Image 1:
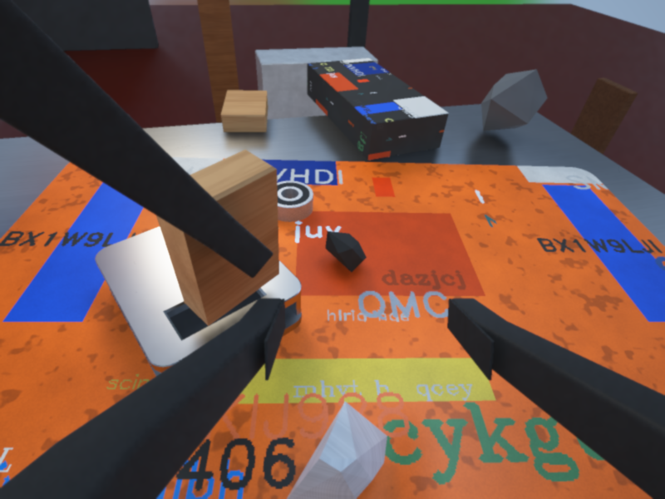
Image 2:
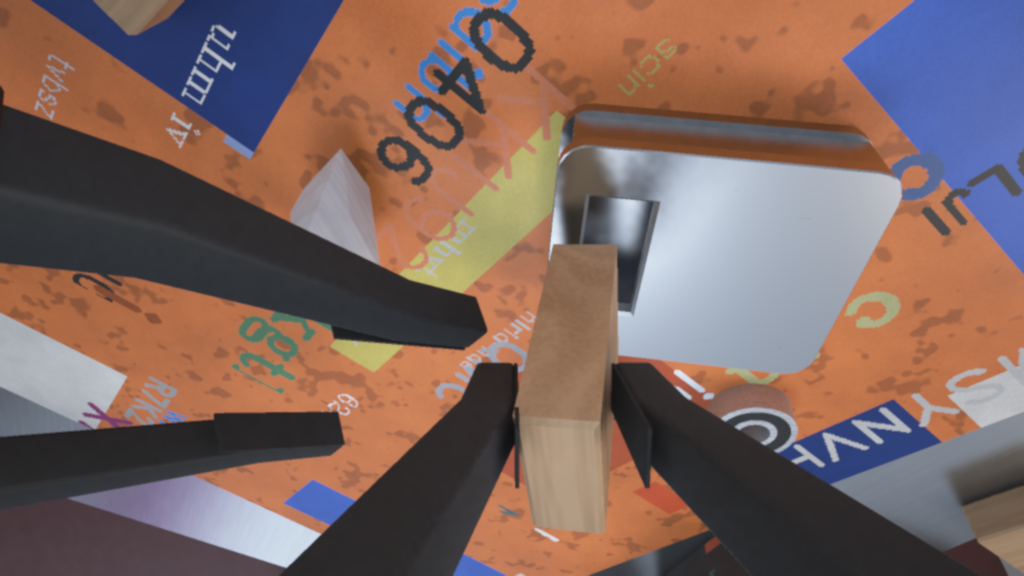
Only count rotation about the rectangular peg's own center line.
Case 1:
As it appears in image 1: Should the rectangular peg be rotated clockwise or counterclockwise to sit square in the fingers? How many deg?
7 degrees clockwise

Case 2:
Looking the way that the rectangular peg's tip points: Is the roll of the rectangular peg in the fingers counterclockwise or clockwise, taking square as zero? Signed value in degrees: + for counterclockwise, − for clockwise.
7

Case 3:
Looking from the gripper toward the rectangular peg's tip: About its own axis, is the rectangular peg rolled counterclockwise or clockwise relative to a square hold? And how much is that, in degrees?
7 degrees counterclockwise

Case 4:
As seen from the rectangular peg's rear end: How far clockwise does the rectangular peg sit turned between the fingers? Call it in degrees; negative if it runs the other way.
-7
